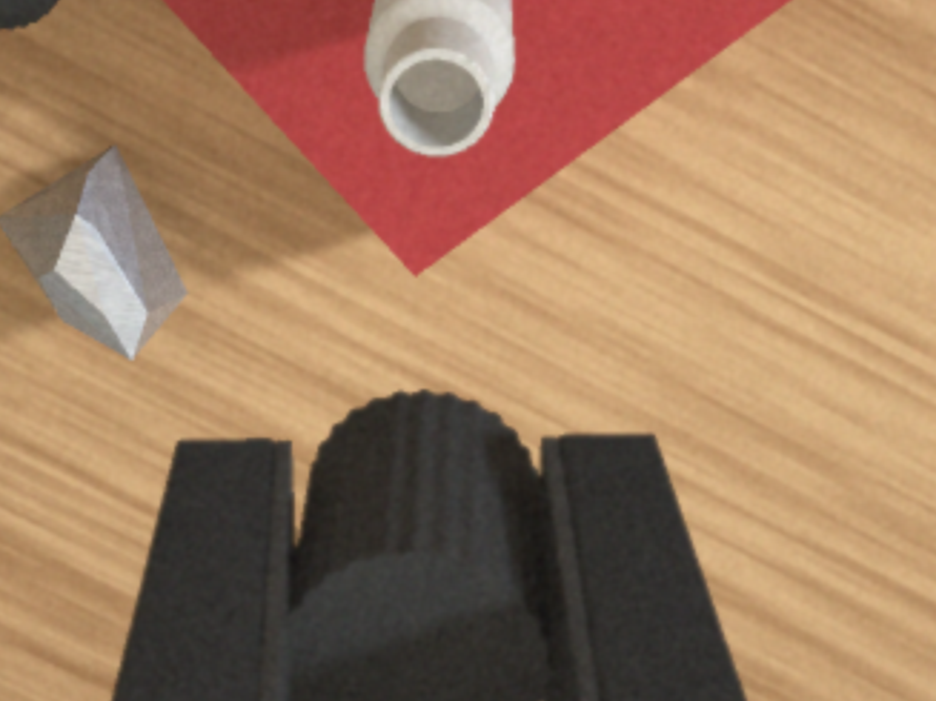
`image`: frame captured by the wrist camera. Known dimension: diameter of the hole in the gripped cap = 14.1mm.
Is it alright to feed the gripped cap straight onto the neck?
Not yet. Shift the gripped cap 1 mm left and 13 mm towards the camera. Then guide it straight on.
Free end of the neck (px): (436, 103)
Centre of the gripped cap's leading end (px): (423, 491)
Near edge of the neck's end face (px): (439, 49)
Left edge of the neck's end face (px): (378, 99)
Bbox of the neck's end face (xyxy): [378, 49, 493, 156]
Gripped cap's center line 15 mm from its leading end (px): (417, 609)
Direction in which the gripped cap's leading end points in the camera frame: [0.05, -0.32, 0.95]
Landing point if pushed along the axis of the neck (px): (439, 212)
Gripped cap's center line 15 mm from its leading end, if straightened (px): (417, 608)
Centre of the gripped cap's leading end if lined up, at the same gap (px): (418, 347)
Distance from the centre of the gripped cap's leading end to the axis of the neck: 13 mm
